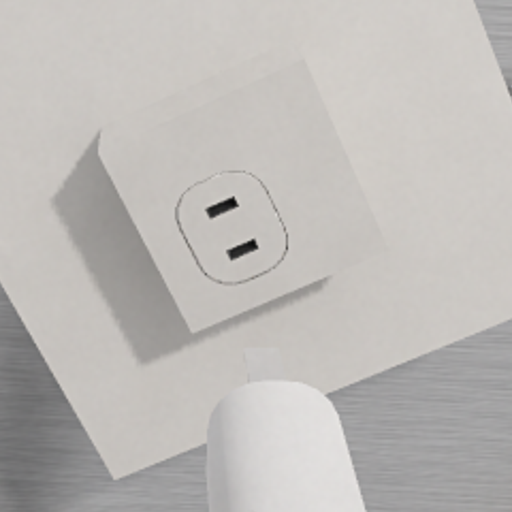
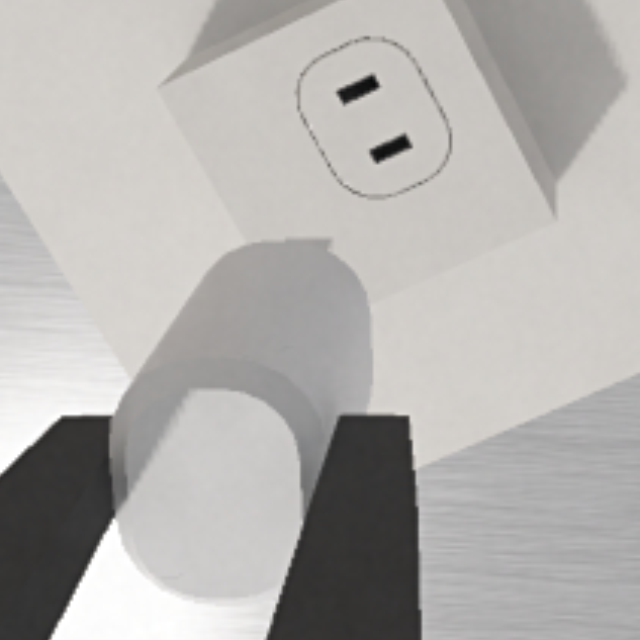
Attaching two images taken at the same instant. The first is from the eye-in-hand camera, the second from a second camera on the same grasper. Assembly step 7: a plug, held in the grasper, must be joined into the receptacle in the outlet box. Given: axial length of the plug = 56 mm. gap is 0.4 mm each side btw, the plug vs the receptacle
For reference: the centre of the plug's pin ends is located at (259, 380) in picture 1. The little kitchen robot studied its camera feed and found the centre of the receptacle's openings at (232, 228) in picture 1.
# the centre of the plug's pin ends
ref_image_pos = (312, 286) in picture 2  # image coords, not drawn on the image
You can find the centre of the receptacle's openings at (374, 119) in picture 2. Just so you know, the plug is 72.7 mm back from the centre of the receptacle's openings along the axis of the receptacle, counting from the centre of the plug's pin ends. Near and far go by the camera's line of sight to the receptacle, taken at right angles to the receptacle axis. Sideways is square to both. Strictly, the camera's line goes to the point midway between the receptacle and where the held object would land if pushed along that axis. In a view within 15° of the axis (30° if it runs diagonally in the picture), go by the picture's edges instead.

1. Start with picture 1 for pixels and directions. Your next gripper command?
Swing the plug's back end 2.4° towards the camera, pivoting on its tip. Twist it 25.6° counterclockwise, as seen from its back end. Move the plug 1.7 mm away from the camera. Then slide it straight in.
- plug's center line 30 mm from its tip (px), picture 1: (279, 495)
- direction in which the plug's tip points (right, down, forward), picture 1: [0.00, -0.34, 0.94]
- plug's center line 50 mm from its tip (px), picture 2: (228, 467)
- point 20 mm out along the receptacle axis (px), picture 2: (359, 153)
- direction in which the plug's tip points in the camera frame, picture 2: [0.00, -0.25, 0.97]
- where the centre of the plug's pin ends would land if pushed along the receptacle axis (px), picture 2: (379, 127)
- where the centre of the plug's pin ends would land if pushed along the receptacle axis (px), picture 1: (229, 223)

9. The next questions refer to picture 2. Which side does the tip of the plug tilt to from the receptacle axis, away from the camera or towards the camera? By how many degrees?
away, 2.3°

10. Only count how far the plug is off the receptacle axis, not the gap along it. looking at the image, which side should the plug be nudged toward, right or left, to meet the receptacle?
left
